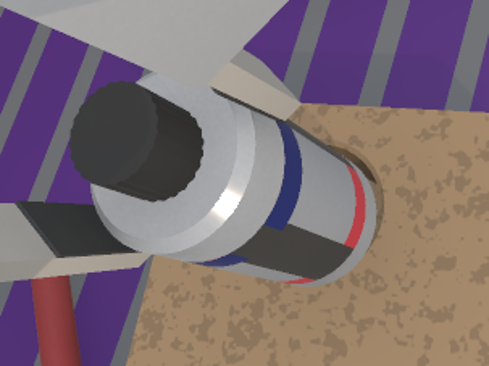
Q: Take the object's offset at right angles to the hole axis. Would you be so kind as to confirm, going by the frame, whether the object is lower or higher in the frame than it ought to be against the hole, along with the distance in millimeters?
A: Lower, 6.4 mm

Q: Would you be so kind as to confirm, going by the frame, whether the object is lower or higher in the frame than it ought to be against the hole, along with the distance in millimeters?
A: Lower, 6.4 mm

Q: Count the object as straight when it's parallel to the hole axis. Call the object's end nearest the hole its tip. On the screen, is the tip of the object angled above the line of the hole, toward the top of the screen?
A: Yes

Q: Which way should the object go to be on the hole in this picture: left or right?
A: left

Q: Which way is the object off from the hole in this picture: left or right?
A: right

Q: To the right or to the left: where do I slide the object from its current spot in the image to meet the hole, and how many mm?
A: To the left, 4.6 mm

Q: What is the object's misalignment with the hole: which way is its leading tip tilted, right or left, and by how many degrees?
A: Right, 6 degrees
